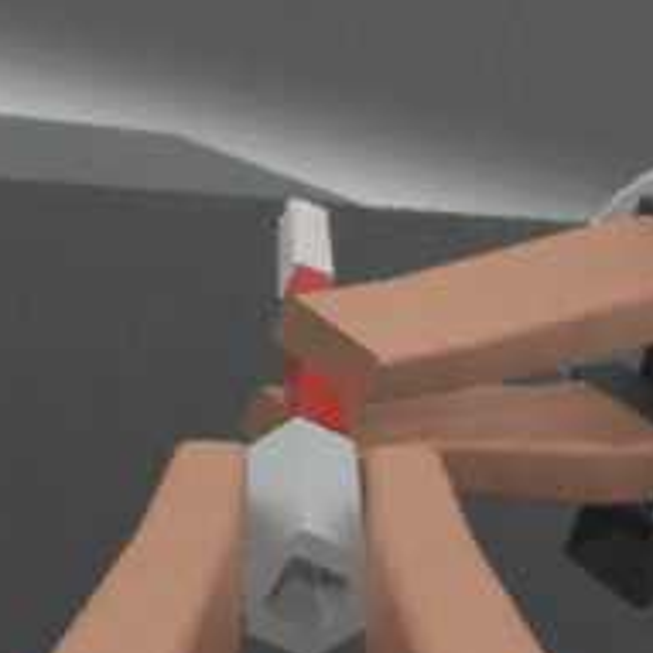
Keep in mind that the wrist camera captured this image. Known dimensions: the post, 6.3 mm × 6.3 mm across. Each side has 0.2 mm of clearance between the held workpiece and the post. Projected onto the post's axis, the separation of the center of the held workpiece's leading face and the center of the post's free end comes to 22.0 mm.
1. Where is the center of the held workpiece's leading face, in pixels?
[301, 472]
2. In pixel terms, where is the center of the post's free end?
[316, 444]
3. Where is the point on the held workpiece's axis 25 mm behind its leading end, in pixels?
[305, 573]
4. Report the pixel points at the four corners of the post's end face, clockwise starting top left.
[303, 414], [348, 430], [330, 473], [285, 457]
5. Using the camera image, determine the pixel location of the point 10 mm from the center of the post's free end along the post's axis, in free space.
[319, 475]
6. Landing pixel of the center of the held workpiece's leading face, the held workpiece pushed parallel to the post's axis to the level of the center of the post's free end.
[298, 402]
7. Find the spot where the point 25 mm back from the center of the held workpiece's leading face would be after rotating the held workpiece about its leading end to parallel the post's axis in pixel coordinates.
[305, 573]
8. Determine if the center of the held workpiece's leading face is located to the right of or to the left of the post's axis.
left
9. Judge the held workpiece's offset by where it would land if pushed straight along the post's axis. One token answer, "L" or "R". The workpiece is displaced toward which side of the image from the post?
L
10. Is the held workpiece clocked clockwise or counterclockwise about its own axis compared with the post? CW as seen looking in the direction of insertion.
clockwise
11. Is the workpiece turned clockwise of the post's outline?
Yes.
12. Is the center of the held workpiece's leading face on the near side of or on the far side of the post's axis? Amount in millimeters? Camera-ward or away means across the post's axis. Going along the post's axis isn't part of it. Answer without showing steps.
near side, 5.9 mm
